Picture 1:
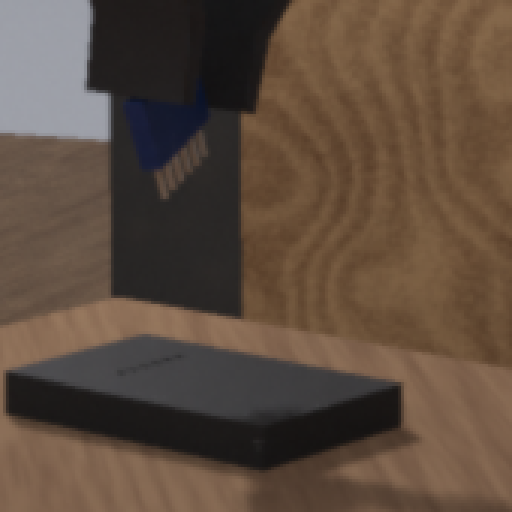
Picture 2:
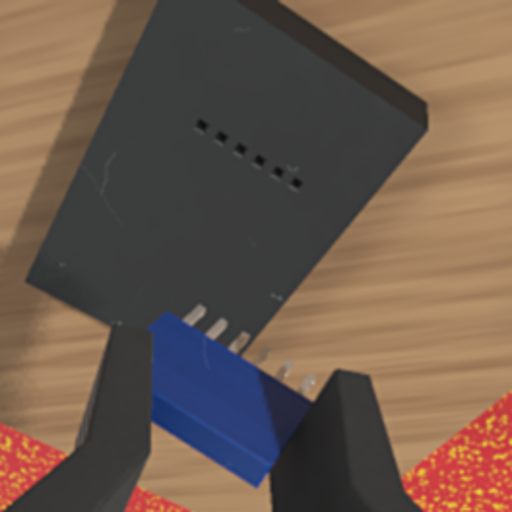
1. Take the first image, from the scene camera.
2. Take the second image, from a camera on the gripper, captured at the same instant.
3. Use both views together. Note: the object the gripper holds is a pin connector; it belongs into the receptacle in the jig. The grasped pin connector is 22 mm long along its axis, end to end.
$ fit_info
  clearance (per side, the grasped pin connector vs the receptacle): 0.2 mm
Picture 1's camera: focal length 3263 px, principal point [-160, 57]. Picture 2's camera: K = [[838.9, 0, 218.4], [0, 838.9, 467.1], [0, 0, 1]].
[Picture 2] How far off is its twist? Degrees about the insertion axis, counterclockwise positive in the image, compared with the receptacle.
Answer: +11
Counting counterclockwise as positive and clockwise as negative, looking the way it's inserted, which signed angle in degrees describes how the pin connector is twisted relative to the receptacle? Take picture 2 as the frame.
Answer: 11°
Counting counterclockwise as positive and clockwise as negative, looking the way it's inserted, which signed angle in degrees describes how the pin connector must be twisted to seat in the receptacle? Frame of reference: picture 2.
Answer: -11°
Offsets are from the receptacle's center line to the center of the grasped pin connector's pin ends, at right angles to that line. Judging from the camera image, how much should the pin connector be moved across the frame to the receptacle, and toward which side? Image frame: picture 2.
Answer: 6.5 mm toward the left
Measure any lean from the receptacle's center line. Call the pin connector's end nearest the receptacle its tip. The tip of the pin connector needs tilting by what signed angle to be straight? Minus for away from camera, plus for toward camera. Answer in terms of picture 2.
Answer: +9°
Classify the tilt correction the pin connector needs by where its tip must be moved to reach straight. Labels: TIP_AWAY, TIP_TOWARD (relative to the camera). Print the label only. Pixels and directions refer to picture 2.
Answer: TIP_TOWARD
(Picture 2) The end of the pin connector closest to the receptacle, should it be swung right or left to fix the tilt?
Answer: It should be swung left.
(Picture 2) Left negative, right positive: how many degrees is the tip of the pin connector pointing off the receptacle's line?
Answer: 18°
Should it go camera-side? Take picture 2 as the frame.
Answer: Yes.
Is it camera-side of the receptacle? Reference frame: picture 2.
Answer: No.
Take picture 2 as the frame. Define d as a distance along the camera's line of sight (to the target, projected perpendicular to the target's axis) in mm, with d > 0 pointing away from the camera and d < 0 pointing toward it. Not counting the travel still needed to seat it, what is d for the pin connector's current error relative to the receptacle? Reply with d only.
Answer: 5.1
